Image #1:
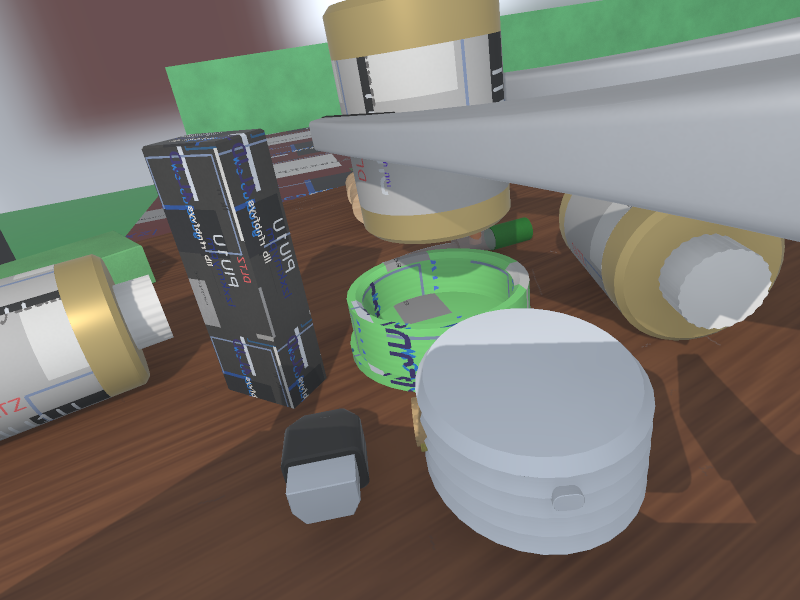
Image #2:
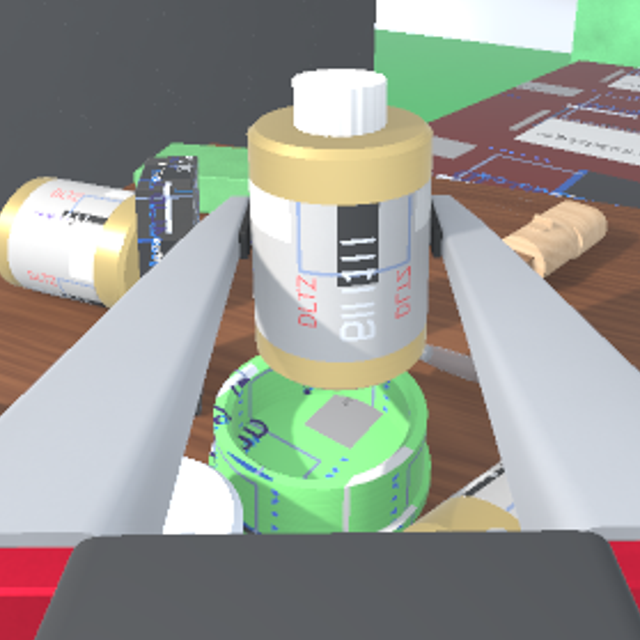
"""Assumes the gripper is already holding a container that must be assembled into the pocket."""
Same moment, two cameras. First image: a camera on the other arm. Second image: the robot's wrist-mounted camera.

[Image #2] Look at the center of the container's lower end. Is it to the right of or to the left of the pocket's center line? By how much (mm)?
right, 5 mm
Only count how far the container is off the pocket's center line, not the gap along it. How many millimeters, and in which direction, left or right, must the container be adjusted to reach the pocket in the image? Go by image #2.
5 mm, left
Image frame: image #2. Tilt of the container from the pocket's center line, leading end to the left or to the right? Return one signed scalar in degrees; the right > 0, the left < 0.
+2
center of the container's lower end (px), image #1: (436, 217)
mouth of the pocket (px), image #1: (436, 282)
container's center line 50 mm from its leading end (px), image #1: (415, 54)
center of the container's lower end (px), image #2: (341, 339)
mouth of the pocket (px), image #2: (321, 404)
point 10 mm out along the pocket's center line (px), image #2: (321, 375)
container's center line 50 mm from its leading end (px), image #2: (340, 177)
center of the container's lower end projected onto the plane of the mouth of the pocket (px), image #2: (339, 403)
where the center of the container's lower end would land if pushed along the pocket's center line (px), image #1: (443, 276)
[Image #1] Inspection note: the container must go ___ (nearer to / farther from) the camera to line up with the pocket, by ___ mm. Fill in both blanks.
Nearer to, 5 mm
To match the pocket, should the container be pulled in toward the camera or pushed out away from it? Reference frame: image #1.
Pulled in
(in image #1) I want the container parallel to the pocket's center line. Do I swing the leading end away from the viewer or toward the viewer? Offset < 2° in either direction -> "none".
none
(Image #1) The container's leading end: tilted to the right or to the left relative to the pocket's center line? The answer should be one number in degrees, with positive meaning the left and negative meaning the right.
-1
